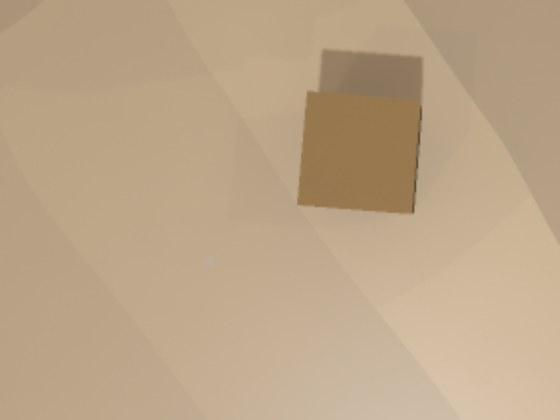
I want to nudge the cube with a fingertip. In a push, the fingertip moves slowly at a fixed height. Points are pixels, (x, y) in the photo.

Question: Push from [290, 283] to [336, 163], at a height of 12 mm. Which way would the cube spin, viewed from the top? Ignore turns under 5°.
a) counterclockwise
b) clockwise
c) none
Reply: b
